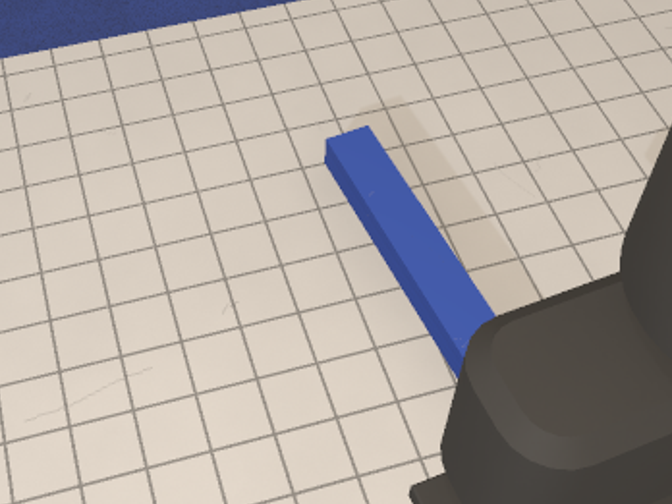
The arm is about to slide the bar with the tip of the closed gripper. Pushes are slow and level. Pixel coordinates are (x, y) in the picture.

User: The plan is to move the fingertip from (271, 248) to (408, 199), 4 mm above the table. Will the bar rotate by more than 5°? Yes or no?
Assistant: Yes
